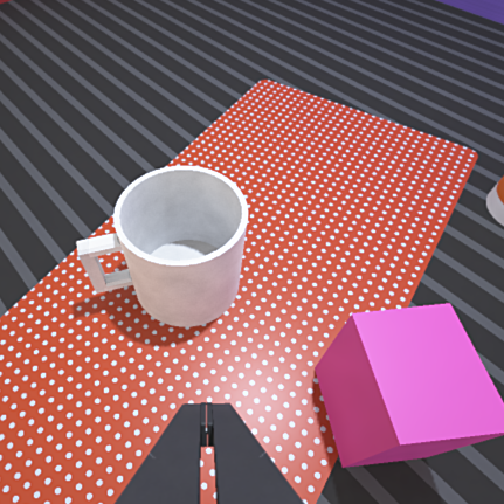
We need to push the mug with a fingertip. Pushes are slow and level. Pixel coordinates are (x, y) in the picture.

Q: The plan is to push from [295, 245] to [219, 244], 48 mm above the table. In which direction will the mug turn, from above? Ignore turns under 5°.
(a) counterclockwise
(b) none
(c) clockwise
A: b
